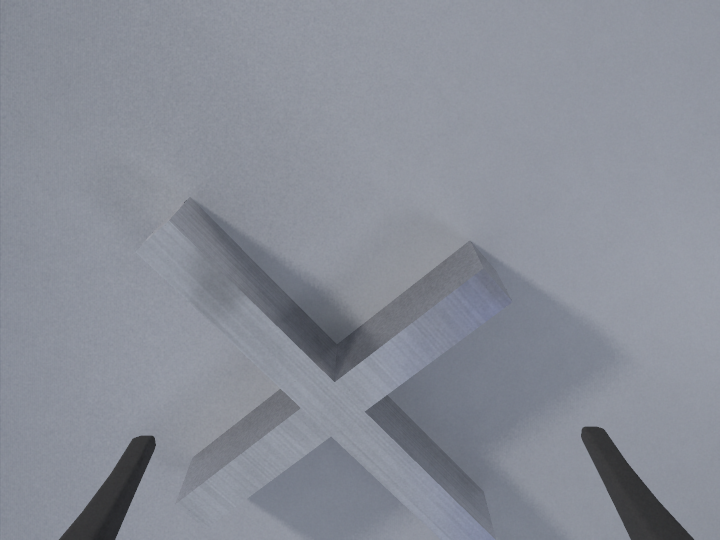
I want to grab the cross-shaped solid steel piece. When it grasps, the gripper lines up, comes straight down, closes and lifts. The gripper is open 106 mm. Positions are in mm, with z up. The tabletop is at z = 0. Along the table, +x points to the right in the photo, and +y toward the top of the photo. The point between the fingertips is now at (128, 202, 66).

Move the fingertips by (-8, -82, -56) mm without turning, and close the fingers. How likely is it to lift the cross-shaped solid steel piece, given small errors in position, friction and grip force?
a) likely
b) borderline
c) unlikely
c
